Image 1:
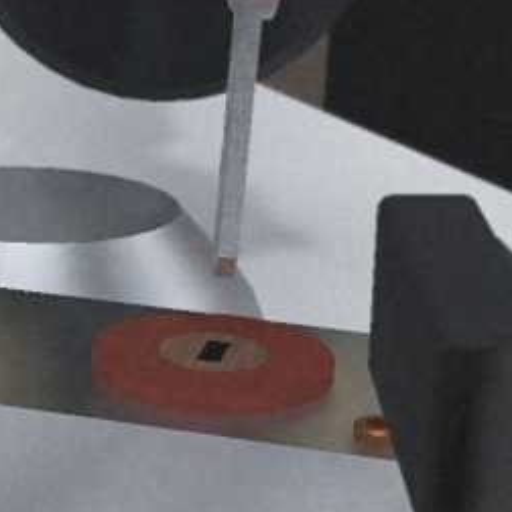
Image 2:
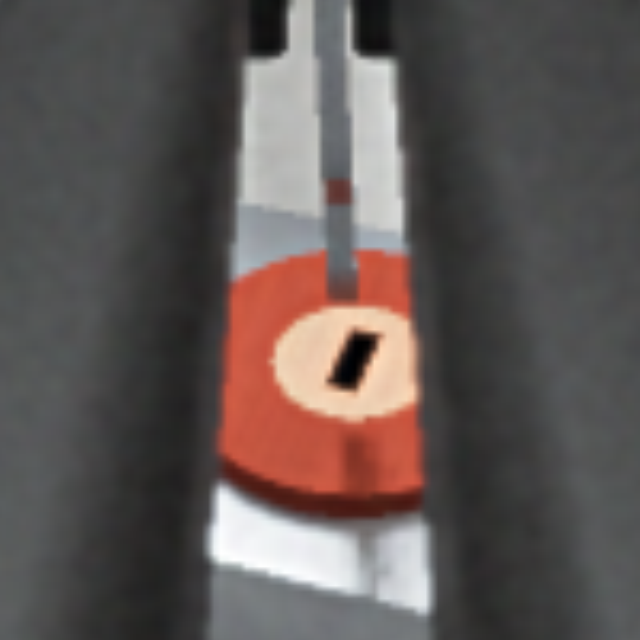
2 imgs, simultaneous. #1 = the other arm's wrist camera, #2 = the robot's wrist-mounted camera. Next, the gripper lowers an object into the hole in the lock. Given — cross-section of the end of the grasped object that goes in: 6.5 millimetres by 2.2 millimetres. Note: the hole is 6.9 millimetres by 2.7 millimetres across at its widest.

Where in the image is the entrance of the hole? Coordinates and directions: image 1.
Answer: (213, 351)

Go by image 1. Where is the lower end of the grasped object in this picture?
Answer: (222, 274)

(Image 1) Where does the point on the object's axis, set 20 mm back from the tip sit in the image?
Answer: (239, 100)

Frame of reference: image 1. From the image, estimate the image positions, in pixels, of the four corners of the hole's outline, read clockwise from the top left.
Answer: (208, 340), (231, 343), (218, 363), (195, 359)

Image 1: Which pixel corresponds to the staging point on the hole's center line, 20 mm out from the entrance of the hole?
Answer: (223, 177)

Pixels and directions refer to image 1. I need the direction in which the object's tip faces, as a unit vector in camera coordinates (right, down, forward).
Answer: [-0.08, 0.96, 0.26]

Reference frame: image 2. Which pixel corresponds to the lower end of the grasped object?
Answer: (343, 295)

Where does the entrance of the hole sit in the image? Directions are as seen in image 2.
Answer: (354, 360)

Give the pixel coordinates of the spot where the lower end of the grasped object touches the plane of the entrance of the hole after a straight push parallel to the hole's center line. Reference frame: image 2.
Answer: (343, 385)

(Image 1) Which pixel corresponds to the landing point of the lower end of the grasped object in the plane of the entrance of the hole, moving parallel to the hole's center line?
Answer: (218, 343)

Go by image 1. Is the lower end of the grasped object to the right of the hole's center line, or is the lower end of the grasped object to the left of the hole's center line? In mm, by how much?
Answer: 0.5 mm right

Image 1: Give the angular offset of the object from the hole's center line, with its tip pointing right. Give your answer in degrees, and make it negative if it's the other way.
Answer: -2

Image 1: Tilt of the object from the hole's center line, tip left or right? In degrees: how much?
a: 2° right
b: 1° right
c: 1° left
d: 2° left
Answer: d

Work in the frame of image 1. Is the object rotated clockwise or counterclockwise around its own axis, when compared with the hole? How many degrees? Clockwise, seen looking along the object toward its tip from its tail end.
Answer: 18° counterclockwise

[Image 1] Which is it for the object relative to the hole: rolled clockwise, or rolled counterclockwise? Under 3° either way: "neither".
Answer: counterclockwise

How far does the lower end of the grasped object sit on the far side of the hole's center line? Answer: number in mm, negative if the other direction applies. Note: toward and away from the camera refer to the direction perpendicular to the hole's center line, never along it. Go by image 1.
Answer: 2.8

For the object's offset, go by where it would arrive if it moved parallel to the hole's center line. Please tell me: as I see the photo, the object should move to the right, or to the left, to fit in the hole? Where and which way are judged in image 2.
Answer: To the right
